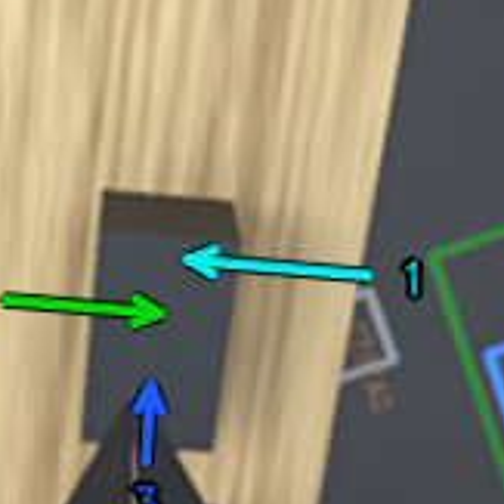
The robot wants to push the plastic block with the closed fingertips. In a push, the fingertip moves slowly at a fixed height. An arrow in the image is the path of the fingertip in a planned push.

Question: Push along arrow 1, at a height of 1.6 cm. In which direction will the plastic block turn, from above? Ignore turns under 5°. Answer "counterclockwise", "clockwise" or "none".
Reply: counterclockwise
